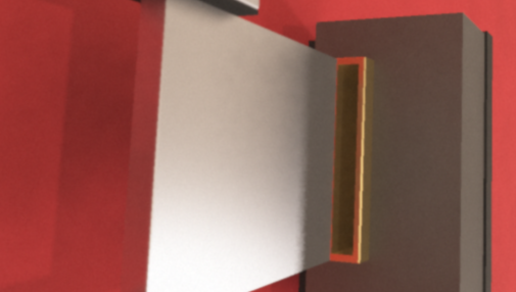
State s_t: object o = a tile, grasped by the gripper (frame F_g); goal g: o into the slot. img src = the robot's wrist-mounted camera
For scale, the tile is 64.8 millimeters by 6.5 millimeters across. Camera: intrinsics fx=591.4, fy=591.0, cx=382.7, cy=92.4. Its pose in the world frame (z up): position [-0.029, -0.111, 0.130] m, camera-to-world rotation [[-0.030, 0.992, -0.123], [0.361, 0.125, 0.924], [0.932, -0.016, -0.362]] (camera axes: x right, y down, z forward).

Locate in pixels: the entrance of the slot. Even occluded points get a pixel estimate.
(345, 157)

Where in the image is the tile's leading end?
(324, 157)

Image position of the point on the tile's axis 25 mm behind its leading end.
(288, 156)

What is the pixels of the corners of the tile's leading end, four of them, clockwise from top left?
(319, 59), (337, 59), (330, 260), (311, 258)

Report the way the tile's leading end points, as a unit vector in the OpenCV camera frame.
[0.32, 0.11, 0.94]

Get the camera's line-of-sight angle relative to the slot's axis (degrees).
25

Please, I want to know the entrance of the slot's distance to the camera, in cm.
21.0 cm

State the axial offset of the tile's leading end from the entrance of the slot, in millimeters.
16.6

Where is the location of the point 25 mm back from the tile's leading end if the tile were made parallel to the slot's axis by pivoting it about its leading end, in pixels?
(285, 156)

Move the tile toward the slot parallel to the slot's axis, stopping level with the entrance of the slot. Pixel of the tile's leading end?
(346, 158)

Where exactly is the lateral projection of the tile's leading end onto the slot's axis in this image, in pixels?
(323, 157)

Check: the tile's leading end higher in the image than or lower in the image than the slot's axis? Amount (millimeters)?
0.1 mm lower

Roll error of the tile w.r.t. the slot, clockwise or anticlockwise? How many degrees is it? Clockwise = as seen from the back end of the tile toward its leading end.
0°

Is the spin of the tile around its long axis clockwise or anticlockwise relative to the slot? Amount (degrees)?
0°

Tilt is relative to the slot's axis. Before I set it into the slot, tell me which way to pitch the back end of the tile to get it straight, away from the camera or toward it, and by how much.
Away from the camera by 2°

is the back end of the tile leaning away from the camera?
no

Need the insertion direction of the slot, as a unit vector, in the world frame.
[-0.01, 1.00, 0.00]

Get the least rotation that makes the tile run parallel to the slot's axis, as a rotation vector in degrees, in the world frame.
[2, 0, 0]

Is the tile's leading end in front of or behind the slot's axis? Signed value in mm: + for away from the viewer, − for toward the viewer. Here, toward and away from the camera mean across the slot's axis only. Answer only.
-0.3
